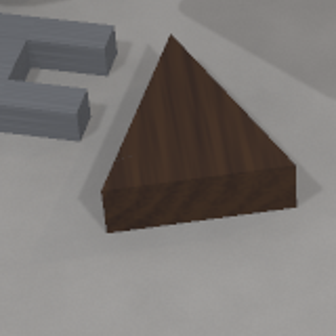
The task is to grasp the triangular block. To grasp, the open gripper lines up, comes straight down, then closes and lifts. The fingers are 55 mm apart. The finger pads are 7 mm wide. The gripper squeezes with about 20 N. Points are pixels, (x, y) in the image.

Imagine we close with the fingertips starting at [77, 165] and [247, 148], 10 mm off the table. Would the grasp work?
No
